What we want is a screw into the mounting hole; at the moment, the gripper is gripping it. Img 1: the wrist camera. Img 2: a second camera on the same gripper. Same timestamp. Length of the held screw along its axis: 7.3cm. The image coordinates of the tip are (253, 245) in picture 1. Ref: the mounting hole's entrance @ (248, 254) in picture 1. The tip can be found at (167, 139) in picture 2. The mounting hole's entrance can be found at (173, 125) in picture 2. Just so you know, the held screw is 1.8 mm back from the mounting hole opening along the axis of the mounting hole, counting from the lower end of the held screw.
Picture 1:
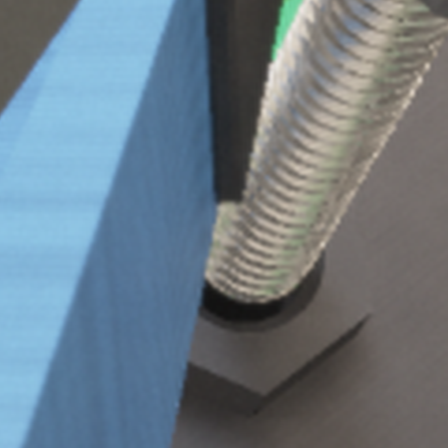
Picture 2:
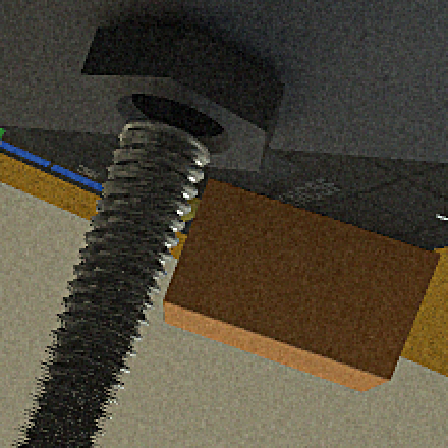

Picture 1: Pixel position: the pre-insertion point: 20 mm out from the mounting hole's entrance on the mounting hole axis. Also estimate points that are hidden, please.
(300, 158)
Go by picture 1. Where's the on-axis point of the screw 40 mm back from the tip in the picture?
(367, 30)
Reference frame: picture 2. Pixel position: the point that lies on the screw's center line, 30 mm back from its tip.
(86, 364)
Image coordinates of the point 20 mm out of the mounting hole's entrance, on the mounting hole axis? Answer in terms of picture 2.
(117, 276)
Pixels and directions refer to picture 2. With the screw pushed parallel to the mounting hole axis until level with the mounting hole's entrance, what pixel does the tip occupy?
(172, 125)
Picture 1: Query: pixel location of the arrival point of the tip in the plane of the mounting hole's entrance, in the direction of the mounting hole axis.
(249, 253)
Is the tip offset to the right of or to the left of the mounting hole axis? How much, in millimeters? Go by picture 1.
0.0 mm
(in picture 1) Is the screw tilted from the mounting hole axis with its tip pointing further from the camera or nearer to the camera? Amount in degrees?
0°
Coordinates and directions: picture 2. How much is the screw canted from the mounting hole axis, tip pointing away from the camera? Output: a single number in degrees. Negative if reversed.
0
